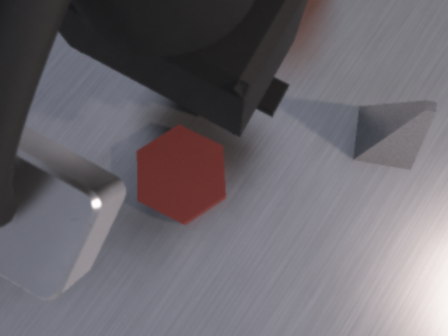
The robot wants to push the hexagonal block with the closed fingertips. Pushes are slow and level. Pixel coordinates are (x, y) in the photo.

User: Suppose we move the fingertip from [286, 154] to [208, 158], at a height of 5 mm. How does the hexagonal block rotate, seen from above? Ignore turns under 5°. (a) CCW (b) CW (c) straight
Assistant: a
